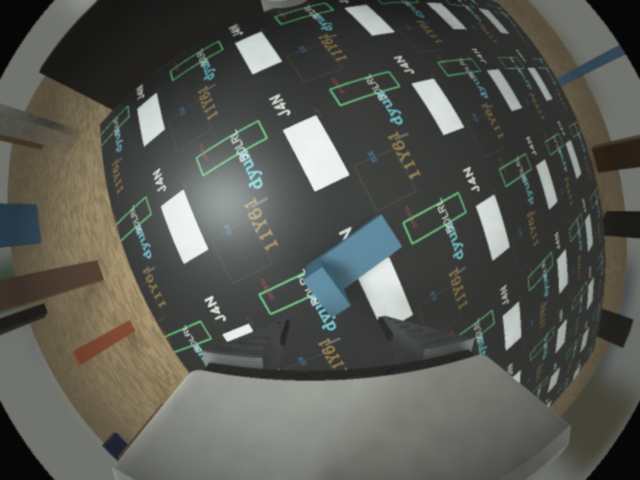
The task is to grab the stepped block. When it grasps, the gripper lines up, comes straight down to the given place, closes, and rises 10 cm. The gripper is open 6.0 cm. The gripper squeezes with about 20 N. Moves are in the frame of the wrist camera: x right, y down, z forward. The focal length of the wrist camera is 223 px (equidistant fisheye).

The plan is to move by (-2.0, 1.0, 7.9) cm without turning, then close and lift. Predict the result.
A finger hits the stepped block on the way in.
